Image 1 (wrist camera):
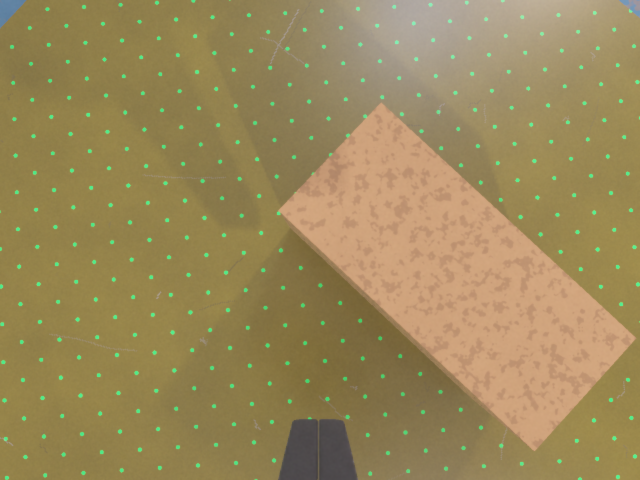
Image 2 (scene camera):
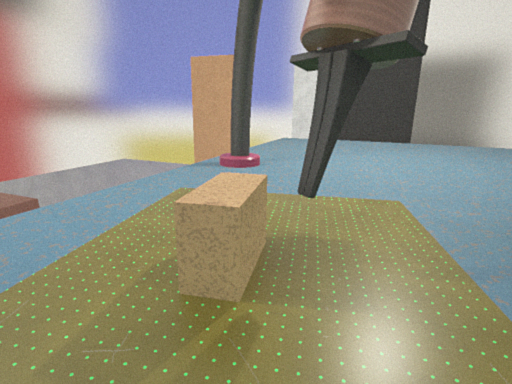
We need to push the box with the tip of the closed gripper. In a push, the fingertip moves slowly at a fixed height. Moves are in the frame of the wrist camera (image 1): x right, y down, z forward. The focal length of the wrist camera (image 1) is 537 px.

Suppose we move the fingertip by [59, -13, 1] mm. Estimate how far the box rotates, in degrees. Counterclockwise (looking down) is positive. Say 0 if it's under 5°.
19

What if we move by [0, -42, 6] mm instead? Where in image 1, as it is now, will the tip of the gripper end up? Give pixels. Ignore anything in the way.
[318, 275]

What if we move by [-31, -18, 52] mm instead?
[235, 331]
